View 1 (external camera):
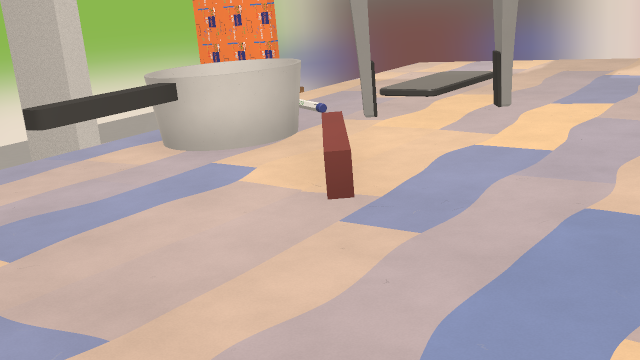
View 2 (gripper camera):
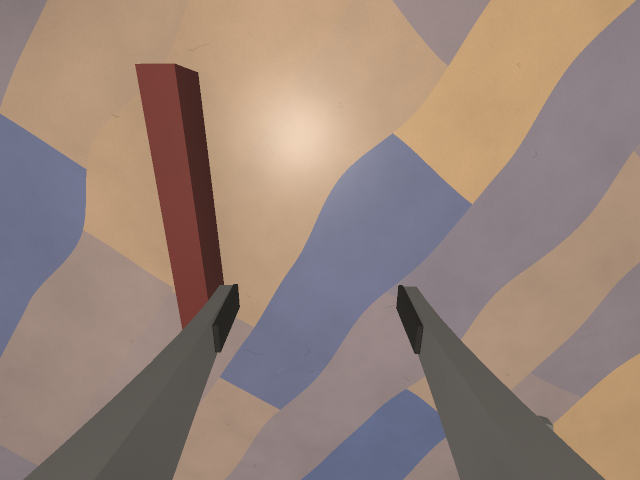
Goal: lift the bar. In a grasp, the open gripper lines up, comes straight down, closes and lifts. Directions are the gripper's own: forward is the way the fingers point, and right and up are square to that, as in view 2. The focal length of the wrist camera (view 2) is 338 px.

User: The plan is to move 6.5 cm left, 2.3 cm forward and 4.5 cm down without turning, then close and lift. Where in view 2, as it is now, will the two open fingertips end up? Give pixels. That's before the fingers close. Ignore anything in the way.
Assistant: (141, 343) and (270, 343)

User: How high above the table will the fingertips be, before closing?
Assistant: 1.7 cm

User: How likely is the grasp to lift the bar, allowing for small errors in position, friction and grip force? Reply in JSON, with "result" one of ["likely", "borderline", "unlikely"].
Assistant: {"result": "likely"}

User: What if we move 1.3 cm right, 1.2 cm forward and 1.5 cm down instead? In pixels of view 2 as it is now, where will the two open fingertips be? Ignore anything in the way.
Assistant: (270, 310) and (413, 311)

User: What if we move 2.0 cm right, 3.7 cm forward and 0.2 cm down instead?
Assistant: (288, 267) and (417, 268)
